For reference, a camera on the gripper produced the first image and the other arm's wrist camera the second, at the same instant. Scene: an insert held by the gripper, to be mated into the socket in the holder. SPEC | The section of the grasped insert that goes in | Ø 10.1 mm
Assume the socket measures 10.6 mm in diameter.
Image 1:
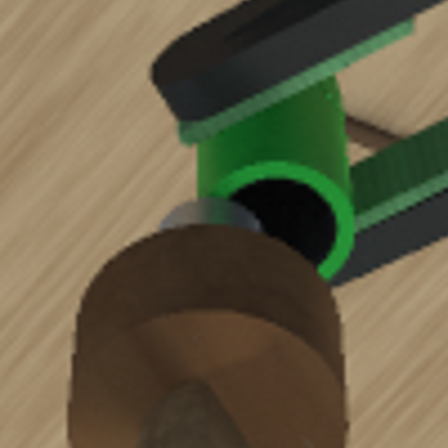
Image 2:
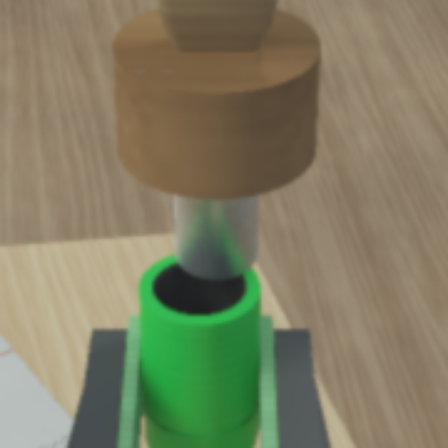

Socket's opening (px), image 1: [275, 230]
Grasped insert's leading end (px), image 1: [210, 241]
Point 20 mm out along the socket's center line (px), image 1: [280, 354]
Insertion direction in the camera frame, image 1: [-0.02, -0.57, 0.82]
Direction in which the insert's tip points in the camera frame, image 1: [-0.01, -0.57, 0.82]
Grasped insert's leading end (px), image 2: [216, 256]
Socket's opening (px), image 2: [199, 286]
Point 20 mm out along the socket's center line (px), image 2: [197, 141]
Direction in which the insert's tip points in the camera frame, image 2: [0.00, 0.86, 0.51]
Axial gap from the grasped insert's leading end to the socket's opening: 0.2 mm
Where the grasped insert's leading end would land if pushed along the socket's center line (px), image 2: [216, 257]
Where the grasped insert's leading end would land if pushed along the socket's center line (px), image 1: [210, 240]

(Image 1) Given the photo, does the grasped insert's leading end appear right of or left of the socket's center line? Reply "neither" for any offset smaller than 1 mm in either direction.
Left

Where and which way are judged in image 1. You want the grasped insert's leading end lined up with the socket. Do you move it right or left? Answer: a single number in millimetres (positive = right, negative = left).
+6.1
